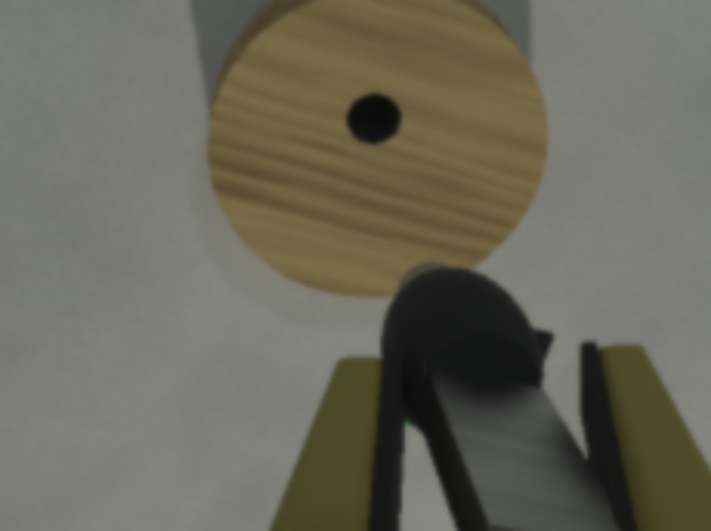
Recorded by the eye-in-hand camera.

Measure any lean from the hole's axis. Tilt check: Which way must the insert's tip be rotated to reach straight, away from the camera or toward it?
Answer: The tip must be rotated 9° toward the camera.

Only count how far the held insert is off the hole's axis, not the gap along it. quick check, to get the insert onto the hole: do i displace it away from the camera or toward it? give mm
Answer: away from the camera, 3 mm

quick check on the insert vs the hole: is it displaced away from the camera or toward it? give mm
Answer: toward the camera, 3 mm

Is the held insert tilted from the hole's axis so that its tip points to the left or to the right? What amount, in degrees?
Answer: 4° left

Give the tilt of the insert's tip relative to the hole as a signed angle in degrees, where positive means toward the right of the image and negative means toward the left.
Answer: -4°

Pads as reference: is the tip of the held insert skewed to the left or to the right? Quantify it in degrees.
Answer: 11° left
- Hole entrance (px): (374, 119)
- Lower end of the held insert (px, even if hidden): (427, 287)
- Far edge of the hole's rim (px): (379, 142)
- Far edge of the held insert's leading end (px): (433, 309)
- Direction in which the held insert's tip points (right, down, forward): [-0.22, -0.22, 0.95]
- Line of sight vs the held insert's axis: 23°
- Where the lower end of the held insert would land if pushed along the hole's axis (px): (379, 95)
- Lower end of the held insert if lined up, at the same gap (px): (419, 318)
